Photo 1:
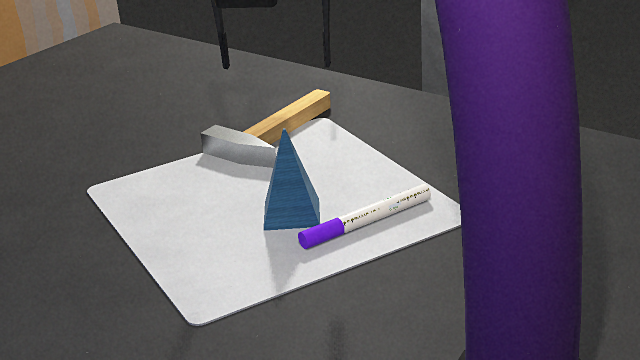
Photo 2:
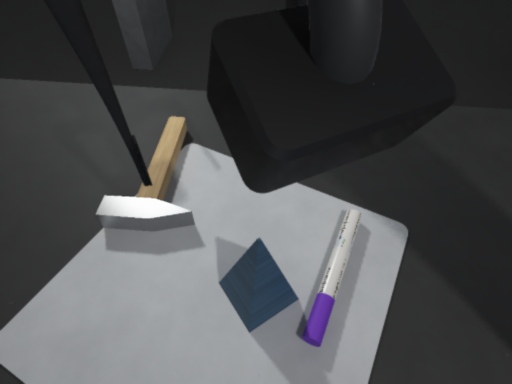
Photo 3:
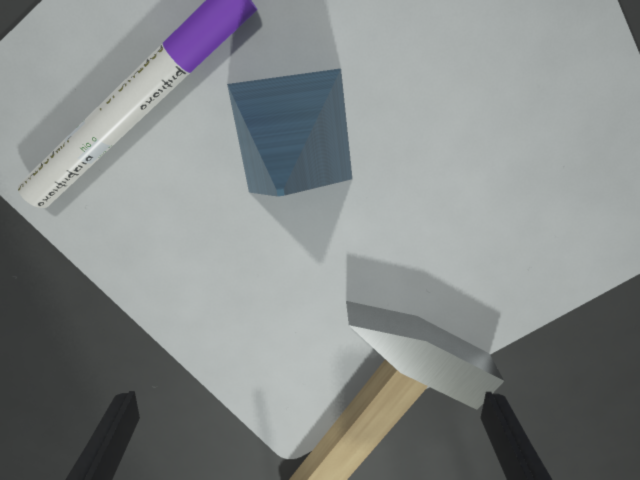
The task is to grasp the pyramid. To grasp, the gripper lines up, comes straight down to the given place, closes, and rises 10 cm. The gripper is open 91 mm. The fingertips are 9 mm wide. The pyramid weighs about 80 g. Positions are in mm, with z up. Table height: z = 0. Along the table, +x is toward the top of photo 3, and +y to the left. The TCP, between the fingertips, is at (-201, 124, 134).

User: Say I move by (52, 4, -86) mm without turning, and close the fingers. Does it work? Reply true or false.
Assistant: true

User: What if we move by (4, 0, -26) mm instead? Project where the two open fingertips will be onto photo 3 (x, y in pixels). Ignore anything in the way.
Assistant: (164, 333) and (456, 334)

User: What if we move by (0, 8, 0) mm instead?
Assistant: (107, 404) and (452, 404)

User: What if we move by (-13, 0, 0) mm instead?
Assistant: (145, 439) and (475, 439)

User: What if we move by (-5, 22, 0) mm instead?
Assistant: (56, 417) and (397, 418)
